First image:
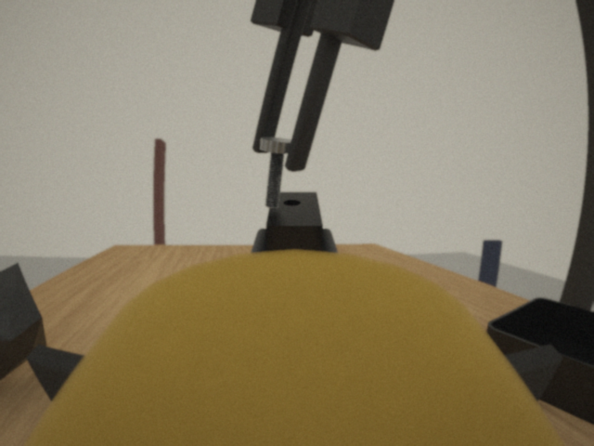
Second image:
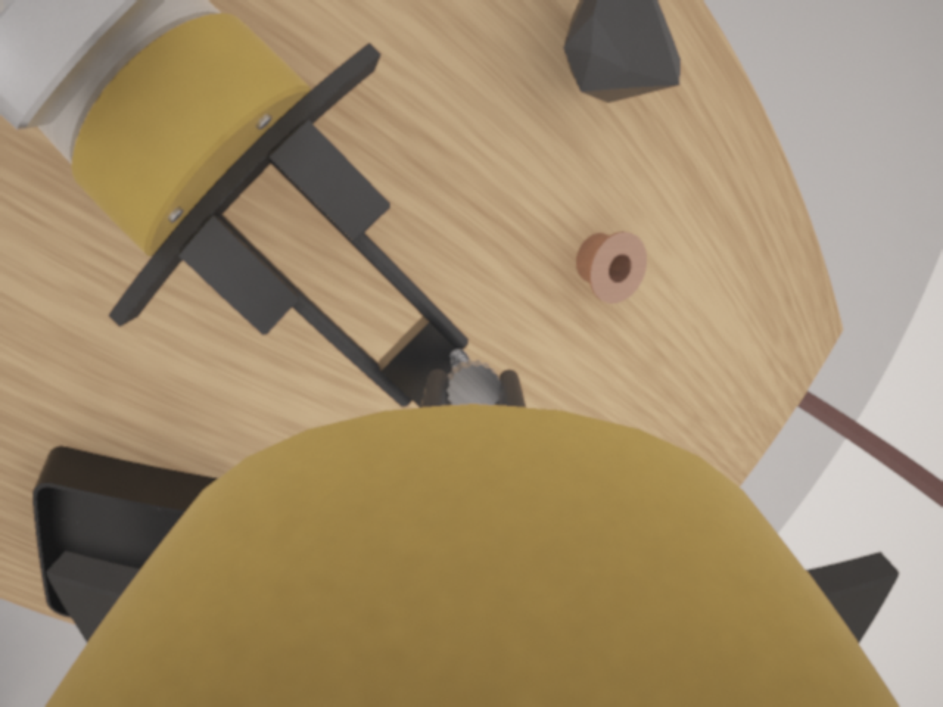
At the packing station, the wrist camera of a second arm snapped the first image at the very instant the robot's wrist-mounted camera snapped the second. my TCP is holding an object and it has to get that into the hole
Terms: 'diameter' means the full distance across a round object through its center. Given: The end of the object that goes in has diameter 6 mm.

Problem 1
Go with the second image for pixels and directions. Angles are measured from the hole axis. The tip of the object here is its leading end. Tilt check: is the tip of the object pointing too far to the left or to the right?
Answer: right
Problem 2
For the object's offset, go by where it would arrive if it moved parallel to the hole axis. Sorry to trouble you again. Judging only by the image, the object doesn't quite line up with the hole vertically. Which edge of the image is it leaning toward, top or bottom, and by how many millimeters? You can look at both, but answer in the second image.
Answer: Top, 12 mm
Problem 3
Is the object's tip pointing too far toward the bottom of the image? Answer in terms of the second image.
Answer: No
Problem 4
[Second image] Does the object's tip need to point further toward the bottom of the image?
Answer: Yes
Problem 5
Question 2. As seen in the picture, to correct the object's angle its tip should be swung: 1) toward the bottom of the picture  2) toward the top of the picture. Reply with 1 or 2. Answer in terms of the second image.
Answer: 1
